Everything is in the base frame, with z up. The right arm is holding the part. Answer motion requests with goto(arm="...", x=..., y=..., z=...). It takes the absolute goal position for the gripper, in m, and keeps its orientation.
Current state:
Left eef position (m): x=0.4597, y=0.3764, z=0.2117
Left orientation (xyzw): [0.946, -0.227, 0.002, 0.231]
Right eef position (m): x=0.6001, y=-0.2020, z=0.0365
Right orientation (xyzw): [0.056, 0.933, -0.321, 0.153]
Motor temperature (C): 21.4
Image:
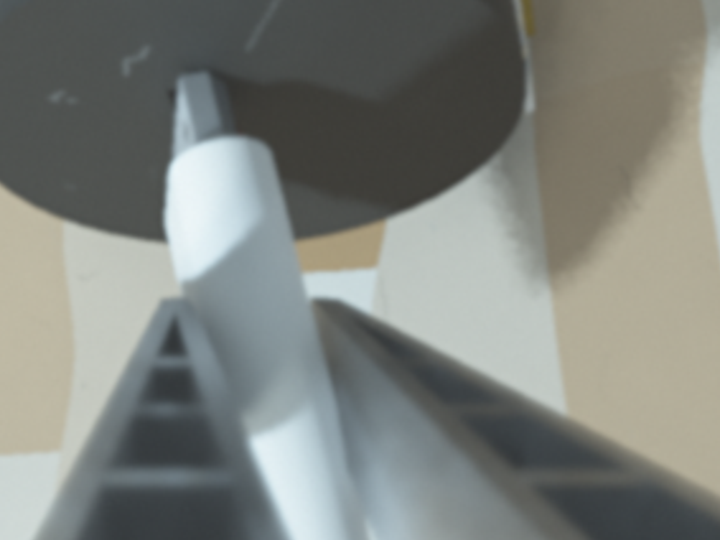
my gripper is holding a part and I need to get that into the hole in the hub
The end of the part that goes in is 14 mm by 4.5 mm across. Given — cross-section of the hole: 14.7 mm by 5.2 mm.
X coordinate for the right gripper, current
0.6001 m
